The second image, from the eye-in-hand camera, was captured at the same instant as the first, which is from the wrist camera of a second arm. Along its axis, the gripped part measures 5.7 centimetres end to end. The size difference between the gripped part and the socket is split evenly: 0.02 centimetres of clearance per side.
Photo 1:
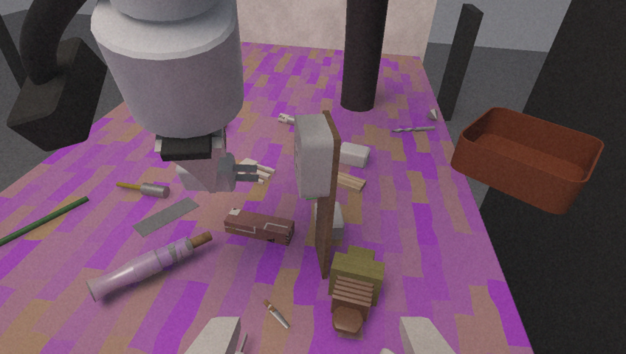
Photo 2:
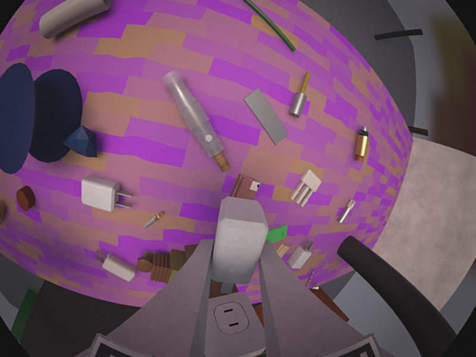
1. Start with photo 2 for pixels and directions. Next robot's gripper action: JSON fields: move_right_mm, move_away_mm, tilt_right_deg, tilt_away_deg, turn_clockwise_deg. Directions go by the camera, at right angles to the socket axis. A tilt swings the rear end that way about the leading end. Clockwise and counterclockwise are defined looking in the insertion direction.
{"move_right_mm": 2.5, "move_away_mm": -10.7, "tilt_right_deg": -9, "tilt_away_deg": -2, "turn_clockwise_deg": -18}
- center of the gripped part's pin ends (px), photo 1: (257, 173)
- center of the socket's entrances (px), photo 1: (296, 159)
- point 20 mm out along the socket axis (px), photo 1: (270, 161)
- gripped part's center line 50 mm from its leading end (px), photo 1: (191, 170)
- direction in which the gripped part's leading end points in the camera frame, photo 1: [1.00, 0.04, 0.04]
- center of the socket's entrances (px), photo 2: (231, 317)
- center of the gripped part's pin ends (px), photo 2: (225, 285)
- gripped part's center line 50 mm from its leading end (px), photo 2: (240, 221)
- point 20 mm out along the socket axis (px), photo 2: (230, 305)
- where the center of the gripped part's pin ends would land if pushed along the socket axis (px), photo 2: (227, 305)
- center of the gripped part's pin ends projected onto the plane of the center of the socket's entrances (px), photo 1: (296, 171)
